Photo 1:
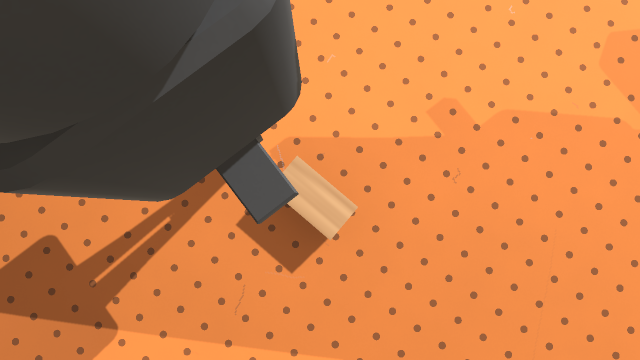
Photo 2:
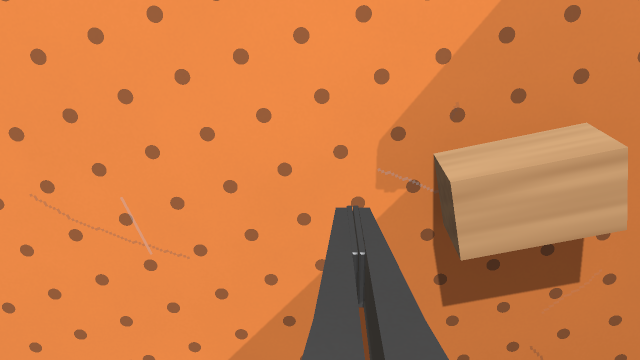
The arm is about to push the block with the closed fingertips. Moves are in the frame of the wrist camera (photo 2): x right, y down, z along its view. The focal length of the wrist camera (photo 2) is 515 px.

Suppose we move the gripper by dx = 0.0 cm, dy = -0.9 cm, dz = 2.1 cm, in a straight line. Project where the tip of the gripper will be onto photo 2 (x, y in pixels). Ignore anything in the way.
(347, 192)

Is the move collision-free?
No
